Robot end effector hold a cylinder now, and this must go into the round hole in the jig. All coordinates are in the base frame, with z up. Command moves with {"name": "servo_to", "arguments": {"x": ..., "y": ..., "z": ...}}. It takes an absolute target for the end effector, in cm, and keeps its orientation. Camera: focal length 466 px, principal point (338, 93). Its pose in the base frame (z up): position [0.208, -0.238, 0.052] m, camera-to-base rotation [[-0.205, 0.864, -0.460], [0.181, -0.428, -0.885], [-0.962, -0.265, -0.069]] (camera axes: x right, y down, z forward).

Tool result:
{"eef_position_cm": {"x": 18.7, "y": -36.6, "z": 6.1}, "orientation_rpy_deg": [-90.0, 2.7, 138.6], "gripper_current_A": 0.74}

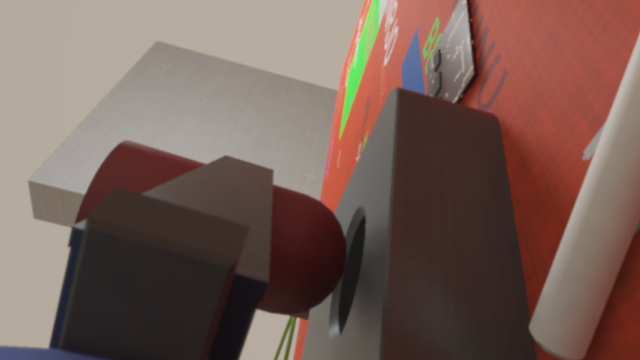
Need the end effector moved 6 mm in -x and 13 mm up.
{"name": "servo_to", "arguments": {"x": 18.1, "y": -36.6, "z": 7.4}}
